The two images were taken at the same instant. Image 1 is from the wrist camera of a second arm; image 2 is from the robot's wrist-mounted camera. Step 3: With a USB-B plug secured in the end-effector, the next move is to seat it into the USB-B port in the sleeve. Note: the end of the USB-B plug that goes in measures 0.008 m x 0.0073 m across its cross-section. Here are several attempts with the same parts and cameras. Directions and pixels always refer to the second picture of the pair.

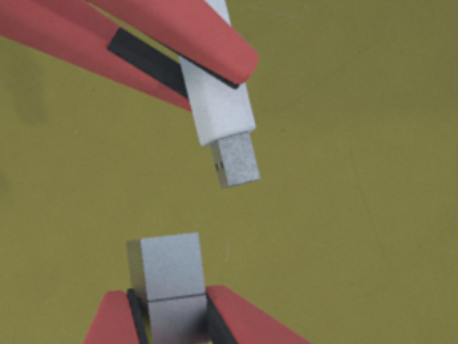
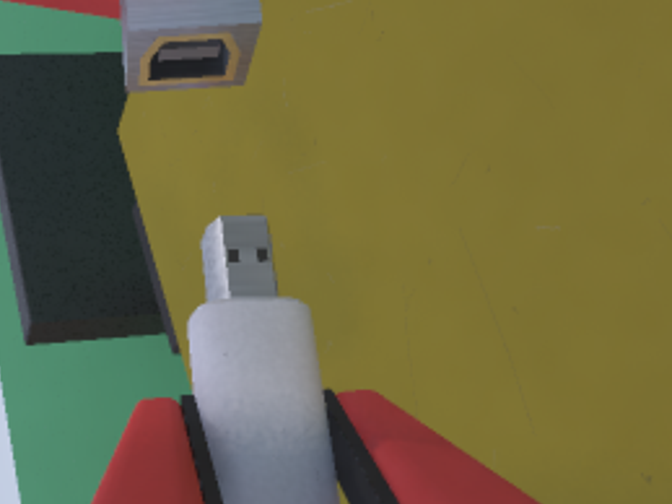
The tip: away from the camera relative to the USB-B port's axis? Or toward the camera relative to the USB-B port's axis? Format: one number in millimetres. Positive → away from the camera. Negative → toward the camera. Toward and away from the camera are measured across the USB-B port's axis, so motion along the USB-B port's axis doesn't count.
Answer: 25
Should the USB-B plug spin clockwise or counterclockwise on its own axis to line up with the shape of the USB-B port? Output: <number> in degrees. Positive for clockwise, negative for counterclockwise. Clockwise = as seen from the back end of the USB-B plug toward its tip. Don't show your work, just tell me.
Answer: -5
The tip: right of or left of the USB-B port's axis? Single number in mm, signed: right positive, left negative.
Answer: 4
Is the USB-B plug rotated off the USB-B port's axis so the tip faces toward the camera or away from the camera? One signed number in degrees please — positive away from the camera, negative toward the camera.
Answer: 7

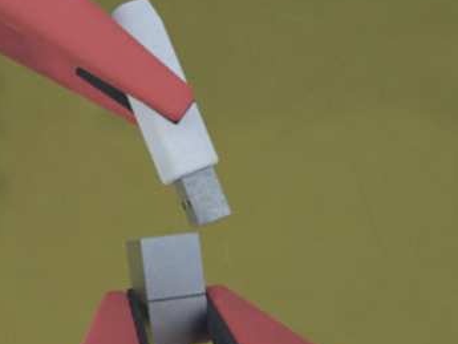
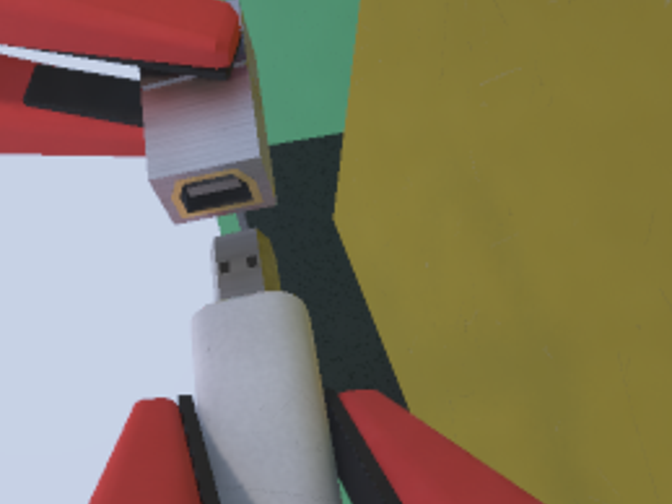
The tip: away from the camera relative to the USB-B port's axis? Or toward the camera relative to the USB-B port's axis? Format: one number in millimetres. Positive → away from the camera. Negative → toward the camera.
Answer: 12
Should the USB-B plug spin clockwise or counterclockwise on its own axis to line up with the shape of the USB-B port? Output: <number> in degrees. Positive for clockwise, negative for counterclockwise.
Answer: 1
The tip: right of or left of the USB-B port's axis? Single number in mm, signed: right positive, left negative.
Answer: 2
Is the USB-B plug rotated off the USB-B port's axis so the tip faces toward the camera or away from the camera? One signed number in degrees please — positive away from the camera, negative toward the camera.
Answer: 15
